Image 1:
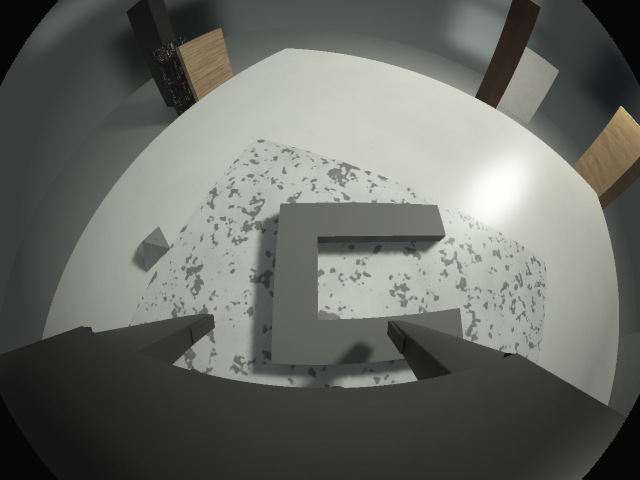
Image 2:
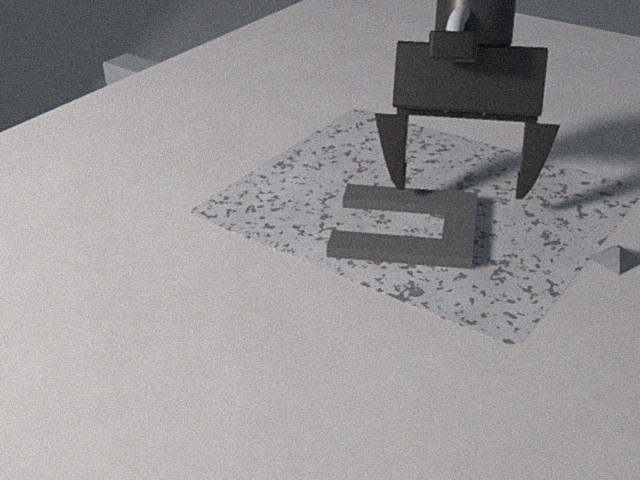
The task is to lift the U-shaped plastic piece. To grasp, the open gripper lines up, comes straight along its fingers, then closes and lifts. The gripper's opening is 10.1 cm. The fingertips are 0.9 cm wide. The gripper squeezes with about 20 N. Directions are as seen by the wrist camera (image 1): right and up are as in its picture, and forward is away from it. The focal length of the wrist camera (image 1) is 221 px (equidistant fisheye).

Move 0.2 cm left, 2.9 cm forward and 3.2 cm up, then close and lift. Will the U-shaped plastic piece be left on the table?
No.

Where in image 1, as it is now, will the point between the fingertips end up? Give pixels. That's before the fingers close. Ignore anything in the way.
(298, 265)

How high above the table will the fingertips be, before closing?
0.8 cm
